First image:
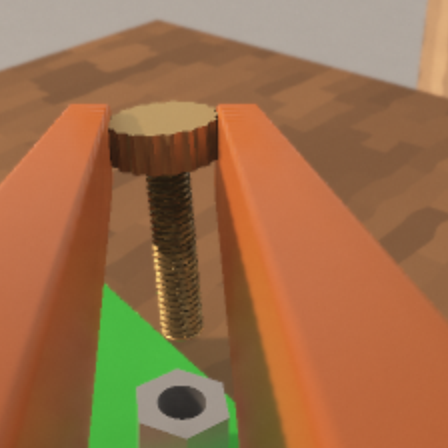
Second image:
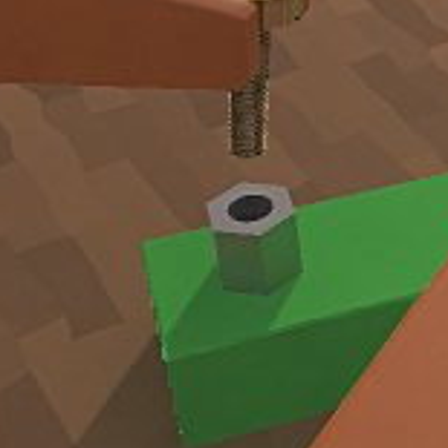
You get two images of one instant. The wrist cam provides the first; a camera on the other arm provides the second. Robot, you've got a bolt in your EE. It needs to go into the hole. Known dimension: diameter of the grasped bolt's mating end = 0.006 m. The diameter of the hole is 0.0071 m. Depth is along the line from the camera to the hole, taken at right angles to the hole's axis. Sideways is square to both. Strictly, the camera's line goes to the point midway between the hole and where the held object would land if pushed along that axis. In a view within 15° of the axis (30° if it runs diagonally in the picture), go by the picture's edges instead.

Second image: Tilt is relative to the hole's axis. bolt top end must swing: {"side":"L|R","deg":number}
{"side":"L","deg":7.9}
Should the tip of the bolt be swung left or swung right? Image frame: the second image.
It should be swung right.
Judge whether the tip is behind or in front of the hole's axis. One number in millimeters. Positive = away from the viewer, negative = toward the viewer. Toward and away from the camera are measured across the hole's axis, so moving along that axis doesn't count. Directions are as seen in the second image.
-0.4
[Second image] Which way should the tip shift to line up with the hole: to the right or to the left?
Left
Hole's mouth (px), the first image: (181, 402)
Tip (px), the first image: (182, 330)
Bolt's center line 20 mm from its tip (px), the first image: (169, 195)
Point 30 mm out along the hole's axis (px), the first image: (183, 218)
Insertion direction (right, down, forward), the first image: [0.00, 0.91, 0.42]
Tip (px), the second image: (246, 150)
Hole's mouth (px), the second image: (250, 208)
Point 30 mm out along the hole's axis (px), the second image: (227, 52)
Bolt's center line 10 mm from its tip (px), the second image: (248, 96)
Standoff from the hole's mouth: 11.8 mm
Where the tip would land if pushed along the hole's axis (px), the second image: (255, 209)
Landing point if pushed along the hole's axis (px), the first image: (181, 397)
